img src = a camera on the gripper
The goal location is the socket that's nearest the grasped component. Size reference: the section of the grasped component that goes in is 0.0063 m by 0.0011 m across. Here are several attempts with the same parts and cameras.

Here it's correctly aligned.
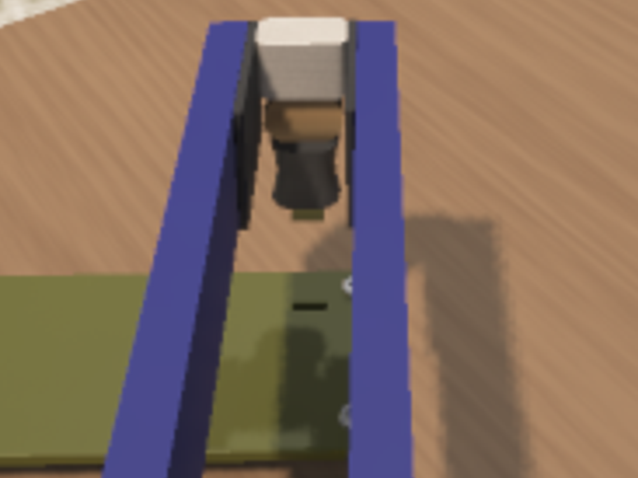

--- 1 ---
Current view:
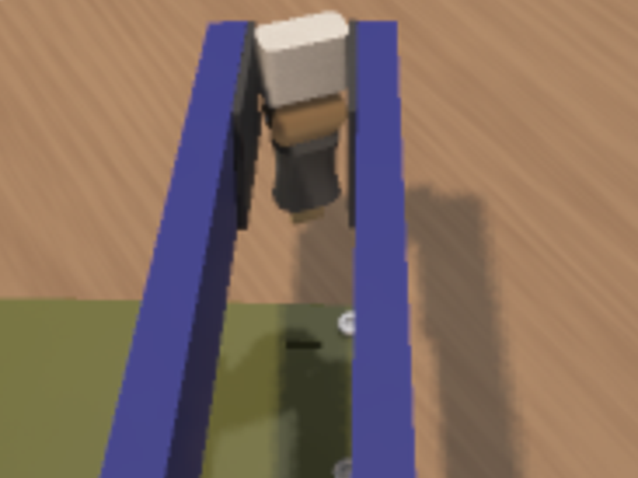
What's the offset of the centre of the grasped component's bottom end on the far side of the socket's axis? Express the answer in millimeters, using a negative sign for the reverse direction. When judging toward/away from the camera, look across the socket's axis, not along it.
+8.0
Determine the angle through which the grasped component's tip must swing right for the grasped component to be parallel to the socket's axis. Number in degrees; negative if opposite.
-3
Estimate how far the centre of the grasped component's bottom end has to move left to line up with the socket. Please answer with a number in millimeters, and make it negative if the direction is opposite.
0.0

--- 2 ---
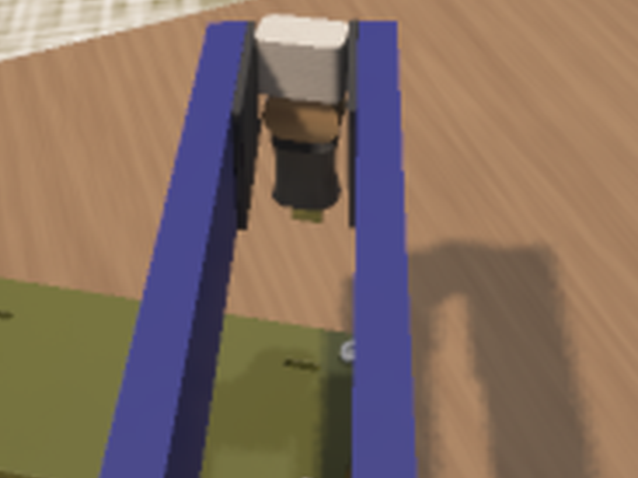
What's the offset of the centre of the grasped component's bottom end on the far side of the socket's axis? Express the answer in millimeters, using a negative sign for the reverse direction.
+9.0
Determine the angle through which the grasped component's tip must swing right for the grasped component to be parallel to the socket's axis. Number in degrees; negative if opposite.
+2
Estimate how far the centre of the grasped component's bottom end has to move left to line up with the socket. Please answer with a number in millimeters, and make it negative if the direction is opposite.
+3.3

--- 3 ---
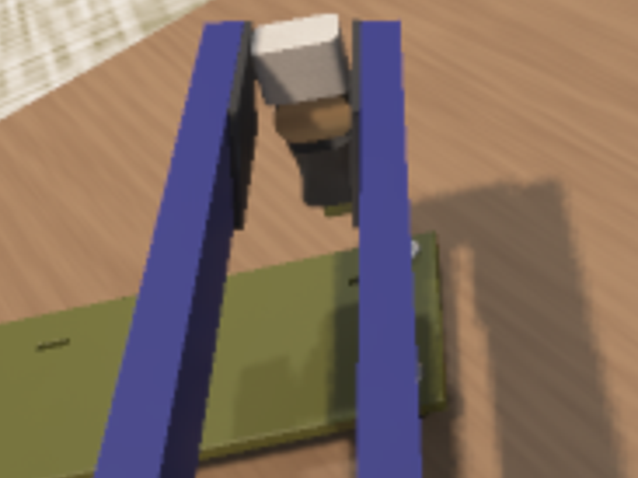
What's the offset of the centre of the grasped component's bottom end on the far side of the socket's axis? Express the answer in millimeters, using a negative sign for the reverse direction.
-1.3
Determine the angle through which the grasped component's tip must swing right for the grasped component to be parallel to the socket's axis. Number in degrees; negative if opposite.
+3
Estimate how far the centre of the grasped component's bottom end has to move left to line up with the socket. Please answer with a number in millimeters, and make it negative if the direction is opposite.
-0.4
